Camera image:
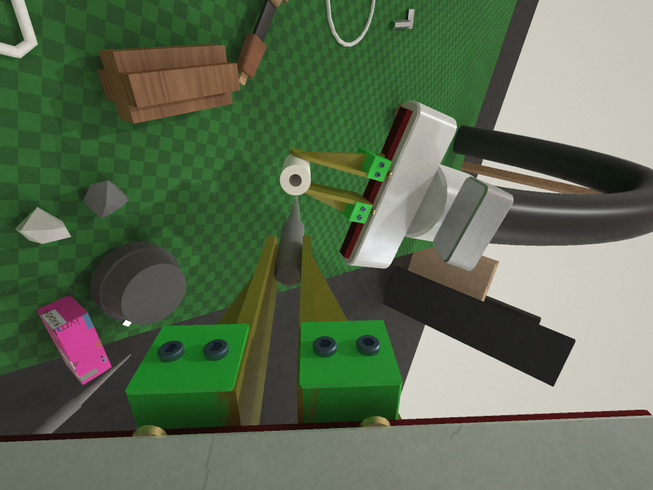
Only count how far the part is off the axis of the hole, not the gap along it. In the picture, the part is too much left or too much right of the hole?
Too much right
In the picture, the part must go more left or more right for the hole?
More left
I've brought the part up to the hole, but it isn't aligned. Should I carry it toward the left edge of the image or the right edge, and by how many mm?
The left edge, 1.5 mm
